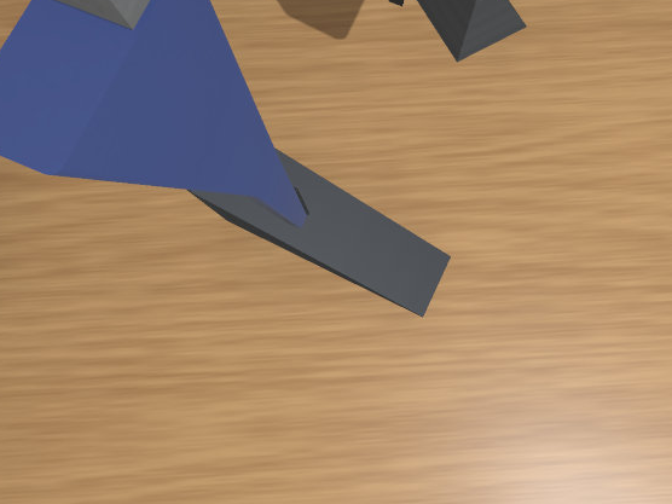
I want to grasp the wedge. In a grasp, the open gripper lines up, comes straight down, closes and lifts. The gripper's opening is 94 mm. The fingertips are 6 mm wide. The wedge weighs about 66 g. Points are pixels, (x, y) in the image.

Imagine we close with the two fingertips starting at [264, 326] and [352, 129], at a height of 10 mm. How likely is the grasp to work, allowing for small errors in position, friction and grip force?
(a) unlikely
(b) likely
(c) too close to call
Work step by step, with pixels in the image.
Way in: clear.
The fingers overlap it by 23 mm from their tips.
Width at the pads: 29 mm
Once gripped, the pads press on it head-on.
Weight: about 66 g
Center of mass: [304, 216], 2 mm horizontally from the middle of where it's gripped
The pads can hold that.
Answer: b
